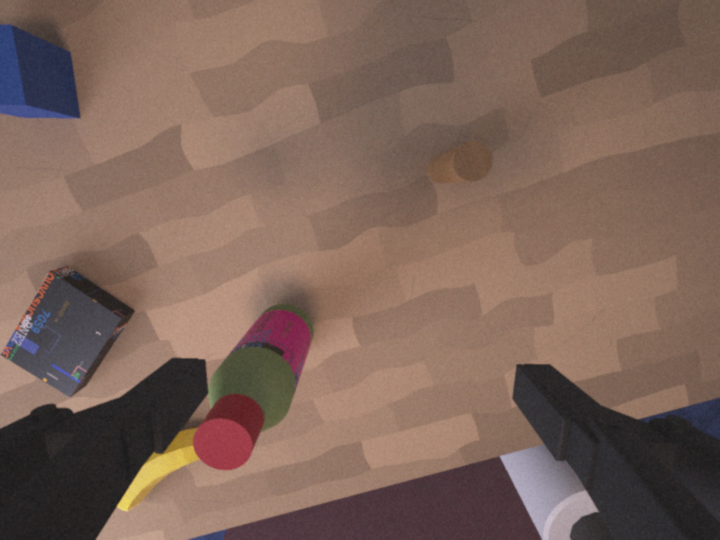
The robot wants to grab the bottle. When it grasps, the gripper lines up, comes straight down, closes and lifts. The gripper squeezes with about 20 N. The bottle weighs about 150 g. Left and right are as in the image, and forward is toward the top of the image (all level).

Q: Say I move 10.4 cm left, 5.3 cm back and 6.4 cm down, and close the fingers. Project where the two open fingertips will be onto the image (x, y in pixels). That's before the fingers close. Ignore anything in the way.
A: (71, 404) and (255, 407)

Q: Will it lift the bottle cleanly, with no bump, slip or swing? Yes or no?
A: No
